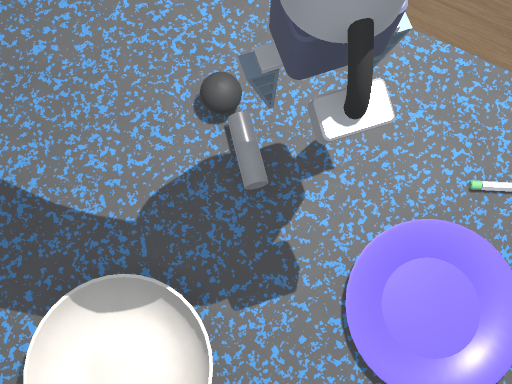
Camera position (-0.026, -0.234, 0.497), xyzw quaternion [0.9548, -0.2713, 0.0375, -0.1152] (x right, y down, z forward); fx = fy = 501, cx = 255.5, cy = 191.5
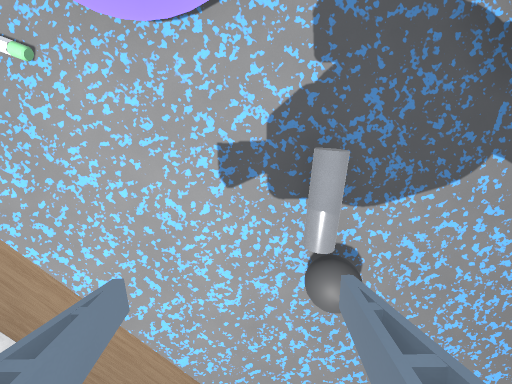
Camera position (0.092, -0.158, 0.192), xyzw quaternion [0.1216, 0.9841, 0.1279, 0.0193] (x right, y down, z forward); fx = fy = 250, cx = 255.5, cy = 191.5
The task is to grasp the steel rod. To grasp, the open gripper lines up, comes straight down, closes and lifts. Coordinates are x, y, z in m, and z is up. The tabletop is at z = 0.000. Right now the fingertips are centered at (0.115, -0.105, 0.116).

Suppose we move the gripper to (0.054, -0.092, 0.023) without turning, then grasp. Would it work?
No

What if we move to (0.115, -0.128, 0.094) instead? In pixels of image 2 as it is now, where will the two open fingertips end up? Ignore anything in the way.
(132, 213) and (313, 209)

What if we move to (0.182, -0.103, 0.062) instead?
(67, 261) and (196, 258)

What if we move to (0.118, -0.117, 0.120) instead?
(96, 273) and (326, 269)

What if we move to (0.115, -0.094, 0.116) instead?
(137, 319) and (344, 316)
